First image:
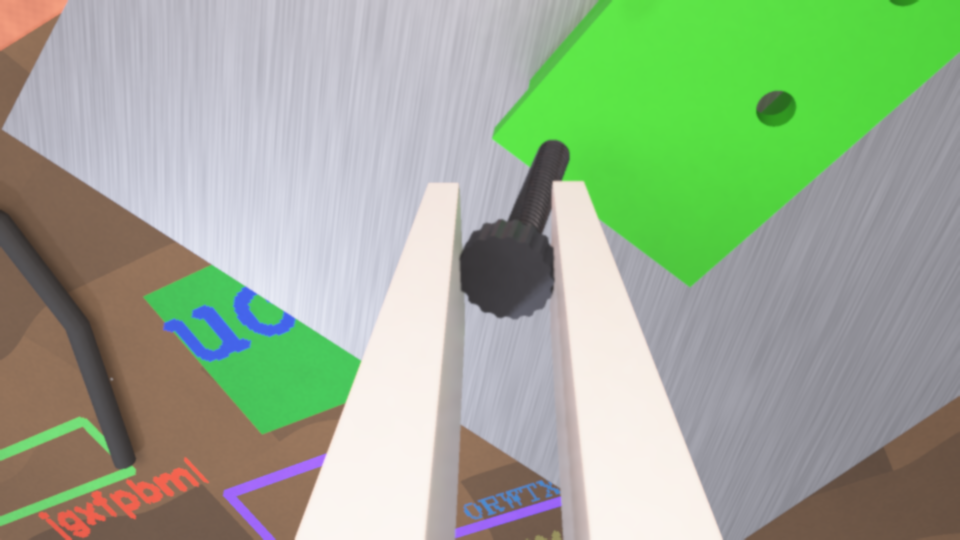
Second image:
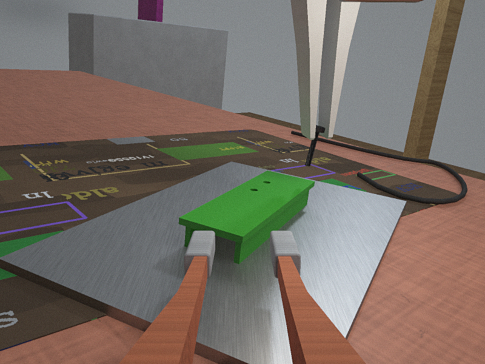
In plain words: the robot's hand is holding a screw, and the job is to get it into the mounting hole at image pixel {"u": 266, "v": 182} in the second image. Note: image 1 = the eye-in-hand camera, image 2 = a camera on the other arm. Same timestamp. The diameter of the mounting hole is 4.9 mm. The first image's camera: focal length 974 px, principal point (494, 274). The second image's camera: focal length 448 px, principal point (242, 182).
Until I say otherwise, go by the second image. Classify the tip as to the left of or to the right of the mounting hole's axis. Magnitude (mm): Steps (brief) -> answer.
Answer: Tip at (307, 165), mounting hole at (266, 182)
Gap along the axis ≈ 11.9 mm
Pushed straight in, it lands at (304, 182)
Its miss has a component of 37.9 px to the right
Scale that way ≈ 1.53 px/mm
Offset = 37.9 / 1.53 = 24.8 mm
So: right, 24.8 mm

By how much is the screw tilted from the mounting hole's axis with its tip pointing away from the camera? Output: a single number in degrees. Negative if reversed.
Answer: -3

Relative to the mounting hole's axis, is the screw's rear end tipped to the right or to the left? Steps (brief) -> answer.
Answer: Tip at (307, 165)
20 mm back along its center line: (315, 136)
If it were straight, that would be at (311, 135)
The difference has a component of 3.6 px to the right
At about 1.57 px/mm, that's 3.6 / 1.57 = 2.3 mm
Its rear end leans asin(2.3 / 20) = 7° that way, so its tip points to the left
So: right

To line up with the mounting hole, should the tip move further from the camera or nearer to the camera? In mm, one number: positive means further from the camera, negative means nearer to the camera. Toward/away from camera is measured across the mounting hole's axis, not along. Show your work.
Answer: The second image: tip at (307, 165), mounting hole at (266, 182)
The first image: tip at (554, 153), mounting hole at (776, 108)
Let g be the gap along the axis, d the offset away from the second image's camera, and s the offset to the right in the second image
s ≈ 24.8 mm
In the second image it looks 14.1 mm out along the axis: 0.96 g + 0.3 d - 0.01 s = 14.1
In the first image it looks -25.0 mm across the axis (right is positive): -0.69 d - 0.72 s = -25.0
Solving: g = 11.7 mm, d = 10.4 mm
So: -10.4
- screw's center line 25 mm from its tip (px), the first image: (508, 269)
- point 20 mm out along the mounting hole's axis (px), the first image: (801, 185)
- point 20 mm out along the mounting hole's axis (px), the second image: (270, 152)
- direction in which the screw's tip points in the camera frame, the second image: [-0.22, 0.94, 0.26]
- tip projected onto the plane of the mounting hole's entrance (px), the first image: (559, 111)
